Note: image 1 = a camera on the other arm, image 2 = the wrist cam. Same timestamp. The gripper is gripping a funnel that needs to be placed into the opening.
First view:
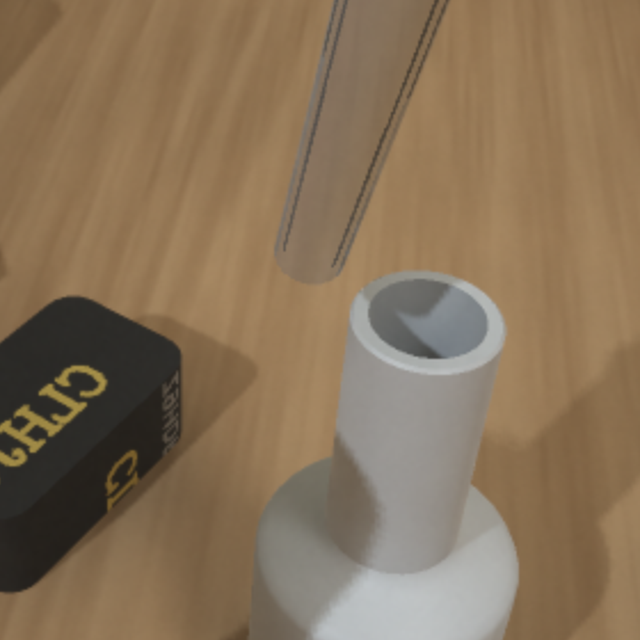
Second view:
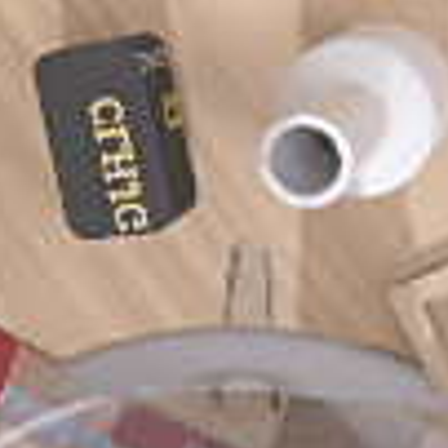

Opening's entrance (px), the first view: (427, 317)
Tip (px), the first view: (309, 254)
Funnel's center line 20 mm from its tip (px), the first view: (352, 120)
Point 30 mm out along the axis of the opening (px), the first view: (471, 73)
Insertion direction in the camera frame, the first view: [-0.02, 0.76, 0.65]
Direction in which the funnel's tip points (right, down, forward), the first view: [-0.11, 0.54, 0.84]
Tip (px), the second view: (251, 254)
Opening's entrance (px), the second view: (304, 161)
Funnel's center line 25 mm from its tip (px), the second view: (248, 324)
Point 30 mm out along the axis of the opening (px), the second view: (253, 204)
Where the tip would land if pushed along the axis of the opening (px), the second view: (272, 234)
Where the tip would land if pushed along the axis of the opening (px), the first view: (301, 347)
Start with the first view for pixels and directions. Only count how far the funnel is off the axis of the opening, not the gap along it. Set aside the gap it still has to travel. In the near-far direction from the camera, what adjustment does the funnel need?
Move it farther from the camera.
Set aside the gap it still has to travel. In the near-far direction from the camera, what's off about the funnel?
It's too near the camera.
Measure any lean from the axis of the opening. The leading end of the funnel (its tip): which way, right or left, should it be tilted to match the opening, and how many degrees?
Right, 8°
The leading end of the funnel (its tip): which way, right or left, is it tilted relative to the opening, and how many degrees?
Left, 8°
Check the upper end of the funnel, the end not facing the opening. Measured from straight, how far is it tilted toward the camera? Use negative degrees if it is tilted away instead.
15°
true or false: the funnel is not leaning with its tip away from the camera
false
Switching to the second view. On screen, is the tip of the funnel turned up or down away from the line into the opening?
up
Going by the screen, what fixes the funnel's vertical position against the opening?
Bring it higher
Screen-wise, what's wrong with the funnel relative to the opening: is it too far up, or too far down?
It's too far down on the screen.
